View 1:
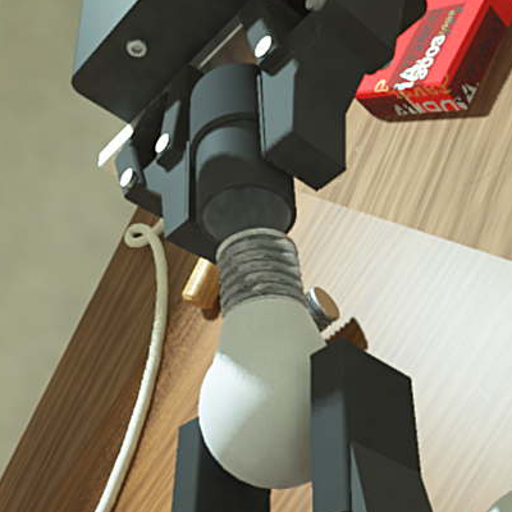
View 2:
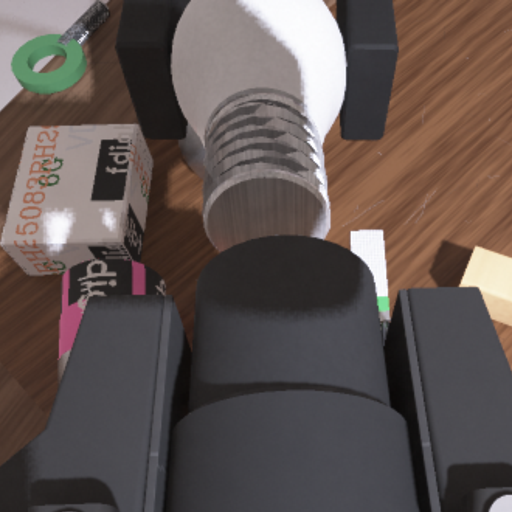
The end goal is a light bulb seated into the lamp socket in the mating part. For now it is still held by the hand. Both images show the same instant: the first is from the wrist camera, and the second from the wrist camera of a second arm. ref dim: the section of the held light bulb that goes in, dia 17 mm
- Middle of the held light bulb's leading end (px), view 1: [256, 252]
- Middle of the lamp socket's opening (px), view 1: [247, 218]
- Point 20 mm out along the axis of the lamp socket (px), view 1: [250, 294]
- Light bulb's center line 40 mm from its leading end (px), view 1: [281, 433]
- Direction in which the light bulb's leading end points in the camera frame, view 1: [-0.14, -0.85, 0.51]
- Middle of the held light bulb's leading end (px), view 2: [267, 226]
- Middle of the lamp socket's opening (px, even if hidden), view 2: [286, 293]
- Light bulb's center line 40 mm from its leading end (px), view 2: [259, 57]
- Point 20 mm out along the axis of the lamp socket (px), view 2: [282, 173]
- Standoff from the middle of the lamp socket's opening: 1.1 cm
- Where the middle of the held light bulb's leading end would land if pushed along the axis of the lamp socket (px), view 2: [268, 294]
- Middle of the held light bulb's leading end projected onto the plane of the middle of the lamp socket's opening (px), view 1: [254, 212]
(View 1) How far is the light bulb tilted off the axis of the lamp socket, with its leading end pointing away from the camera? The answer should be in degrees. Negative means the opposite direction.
-2
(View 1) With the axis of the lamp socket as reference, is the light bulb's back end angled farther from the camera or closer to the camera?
Farther
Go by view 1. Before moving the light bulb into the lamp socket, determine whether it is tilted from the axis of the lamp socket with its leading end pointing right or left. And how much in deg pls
Left, 4°
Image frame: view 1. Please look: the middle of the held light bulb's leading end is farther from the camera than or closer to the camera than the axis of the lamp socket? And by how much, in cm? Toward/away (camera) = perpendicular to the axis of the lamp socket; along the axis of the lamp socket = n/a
Closer, 0.1 cm
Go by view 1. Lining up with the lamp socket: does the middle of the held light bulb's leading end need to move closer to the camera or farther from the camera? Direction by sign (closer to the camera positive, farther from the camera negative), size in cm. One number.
-0.1
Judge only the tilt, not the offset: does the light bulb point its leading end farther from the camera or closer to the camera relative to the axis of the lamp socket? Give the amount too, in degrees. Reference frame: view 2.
Closer, 4°
